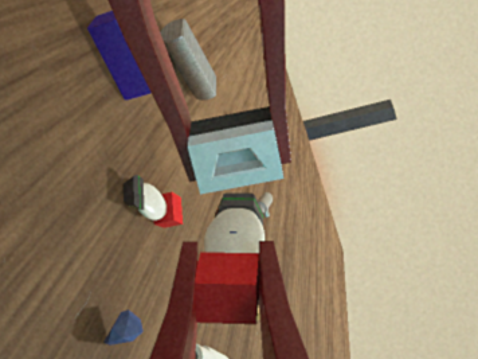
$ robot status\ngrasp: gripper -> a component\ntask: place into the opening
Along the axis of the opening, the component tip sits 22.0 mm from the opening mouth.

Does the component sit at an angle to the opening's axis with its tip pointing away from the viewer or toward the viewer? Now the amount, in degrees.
5° away
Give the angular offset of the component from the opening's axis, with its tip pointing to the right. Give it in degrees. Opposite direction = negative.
5
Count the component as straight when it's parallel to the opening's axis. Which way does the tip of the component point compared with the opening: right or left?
Right
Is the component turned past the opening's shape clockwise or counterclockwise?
clockwise
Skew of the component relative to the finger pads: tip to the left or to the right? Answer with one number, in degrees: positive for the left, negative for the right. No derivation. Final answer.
-5
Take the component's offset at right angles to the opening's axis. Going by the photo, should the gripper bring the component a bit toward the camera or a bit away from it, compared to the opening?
A bit toward the camera, 4 mm.
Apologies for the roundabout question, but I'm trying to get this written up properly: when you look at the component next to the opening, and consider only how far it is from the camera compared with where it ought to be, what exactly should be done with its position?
Move it closer to the camera
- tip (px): (239, 200)
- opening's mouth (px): (236, 162)
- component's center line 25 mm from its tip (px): (234, 237)
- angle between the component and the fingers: 7°
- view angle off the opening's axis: 30°
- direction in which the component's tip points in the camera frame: [0.07, -0.25, 0.97]
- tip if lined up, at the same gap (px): (237, 192)
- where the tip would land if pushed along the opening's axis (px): (238, 170)
